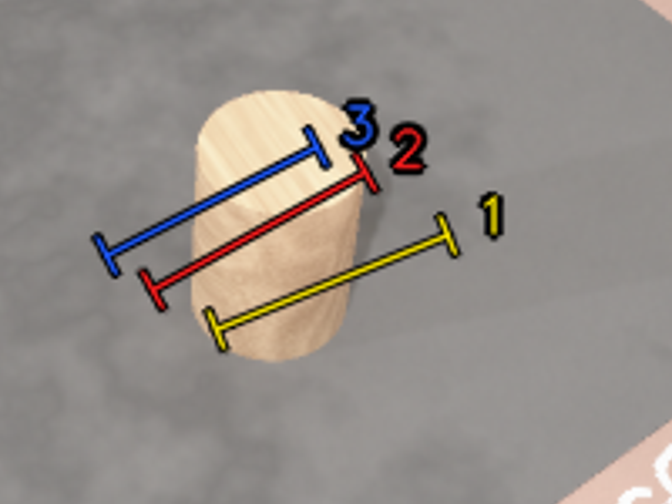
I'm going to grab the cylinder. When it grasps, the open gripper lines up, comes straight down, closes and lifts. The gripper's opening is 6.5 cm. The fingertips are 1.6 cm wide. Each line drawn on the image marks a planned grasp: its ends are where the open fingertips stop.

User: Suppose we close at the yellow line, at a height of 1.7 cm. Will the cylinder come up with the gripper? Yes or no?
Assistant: Yes
